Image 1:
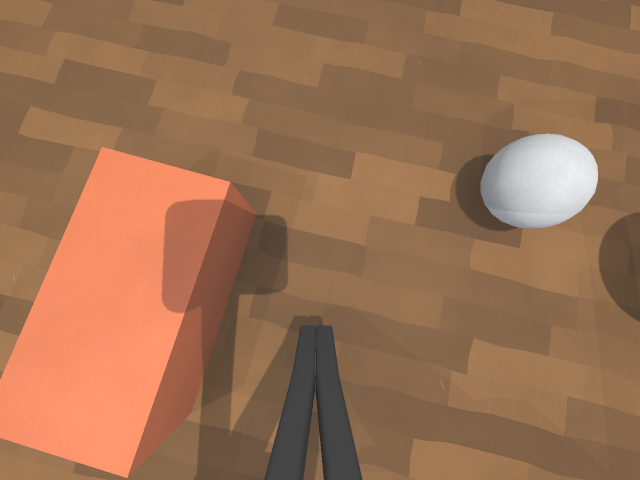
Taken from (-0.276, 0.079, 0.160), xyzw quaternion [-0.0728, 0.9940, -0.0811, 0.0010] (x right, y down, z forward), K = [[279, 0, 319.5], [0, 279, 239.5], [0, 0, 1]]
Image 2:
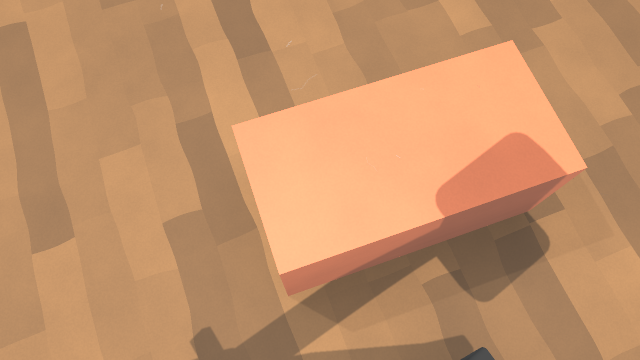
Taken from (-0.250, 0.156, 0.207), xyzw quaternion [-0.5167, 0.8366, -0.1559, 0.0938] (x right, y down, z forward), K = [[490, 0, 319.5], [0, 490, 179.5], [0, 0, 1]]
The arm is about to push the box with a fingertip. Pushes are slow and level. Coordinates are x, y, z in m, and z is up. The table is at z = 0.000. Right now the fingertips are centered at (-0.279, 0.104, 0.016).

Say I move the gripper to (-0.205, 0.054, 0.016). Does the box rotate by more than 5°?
Yes

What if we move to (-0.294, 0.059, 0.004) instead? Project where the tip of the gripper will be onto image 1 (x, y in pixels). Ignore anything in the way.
(354, 253)

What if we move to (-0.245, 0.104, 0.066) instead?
(210, 348)
